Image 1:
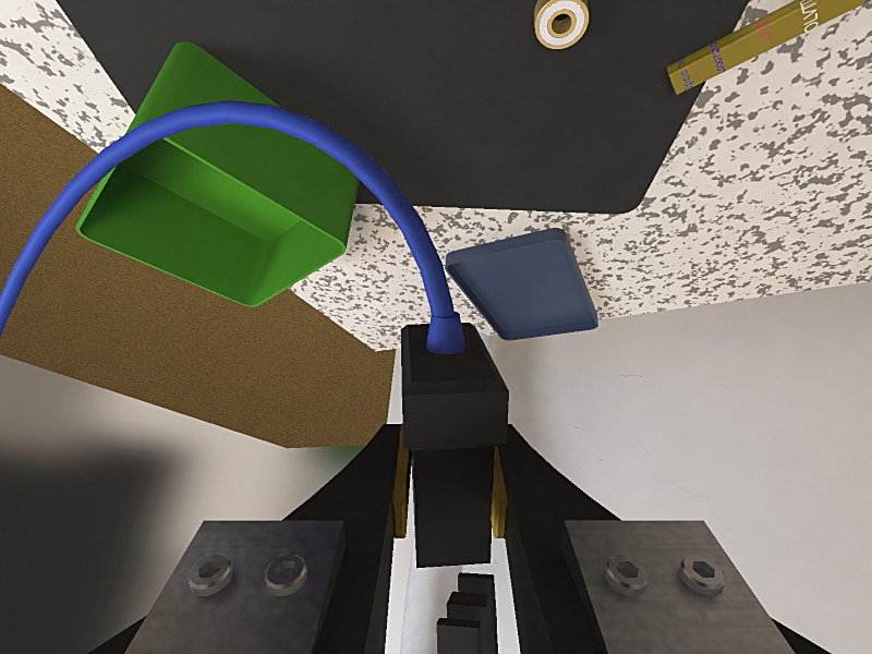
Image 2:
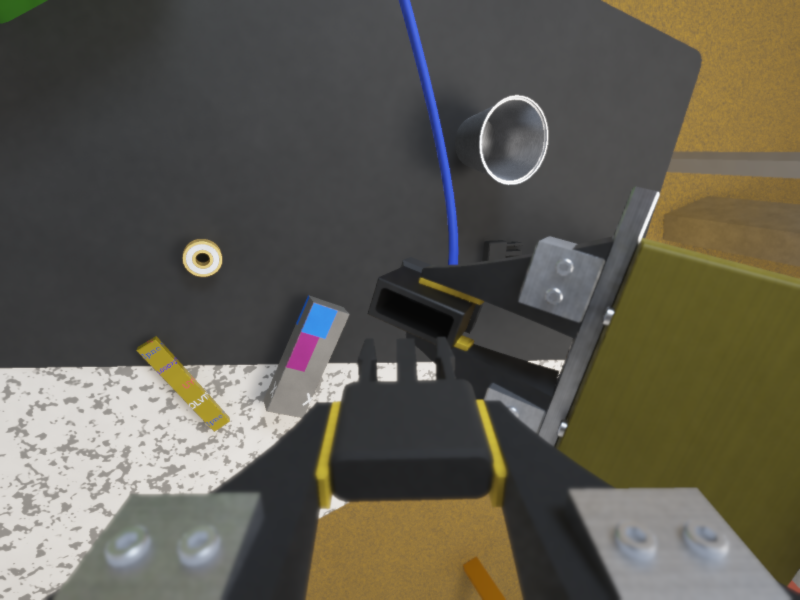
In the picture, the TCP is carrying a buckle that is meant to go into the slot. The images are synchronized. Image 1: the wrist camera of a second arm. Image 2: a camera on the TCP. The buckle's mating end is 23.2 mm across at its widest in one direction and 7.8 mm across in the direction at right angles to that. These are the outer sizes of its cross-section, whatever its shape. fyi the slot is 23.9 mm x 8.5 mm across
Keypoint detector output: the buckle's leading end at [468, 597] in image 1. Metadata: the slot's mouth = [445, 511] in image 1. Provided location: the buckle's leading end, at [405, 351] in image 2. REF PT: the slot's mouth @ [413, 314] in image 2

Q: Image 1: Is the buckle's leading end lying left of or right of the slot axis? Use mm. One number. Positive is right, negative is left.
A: 4.6
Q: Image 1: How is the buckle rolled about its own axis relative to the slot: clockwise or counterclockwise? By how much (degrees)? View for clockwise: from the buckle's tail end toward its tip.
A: 18 deg counterclockwise
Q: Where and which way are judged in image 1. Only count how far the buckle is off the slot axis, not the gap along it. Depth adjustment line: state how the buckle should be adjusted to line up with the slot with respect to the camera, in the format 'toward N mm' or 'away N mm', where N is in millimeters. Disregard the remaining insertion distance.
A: away 4.4 mm
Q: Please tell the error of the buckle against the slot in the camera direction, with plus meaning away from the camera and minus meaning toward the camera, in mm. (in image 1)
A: -4.4 mm
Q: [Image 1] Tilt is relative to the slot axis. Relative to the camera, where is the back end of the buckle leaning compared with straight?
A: Toward the camera
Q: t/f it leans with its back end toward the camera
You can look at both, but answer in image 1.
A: true
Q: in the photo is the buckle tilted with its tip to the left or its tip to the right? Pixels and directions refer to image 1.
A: left
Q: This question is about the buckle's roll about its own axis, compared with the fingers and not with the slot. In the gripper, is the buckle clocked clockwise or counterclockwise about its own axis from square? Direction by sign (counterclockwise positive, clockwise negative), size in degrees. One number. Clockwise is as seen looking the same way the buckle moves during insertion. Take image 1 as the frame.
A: 1
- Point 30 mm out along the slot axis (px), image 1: [445, 626]
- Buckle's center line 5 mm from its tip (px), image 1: [469, 623]
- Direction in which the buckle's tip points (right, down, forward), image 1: [-0.05, -1.00, 0.08]
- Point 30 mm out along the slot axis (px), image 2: [372, 346]
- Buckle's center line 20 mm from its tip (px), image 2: [407, 394]
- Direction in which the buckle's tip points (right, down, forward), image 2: [-0.01, -0.36, 0.93]
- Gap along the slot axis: 16.7 mm
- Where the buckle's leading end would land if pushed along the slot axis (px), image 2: [424, 332]
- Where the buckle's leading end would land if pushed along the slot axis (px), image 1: [469, 528]
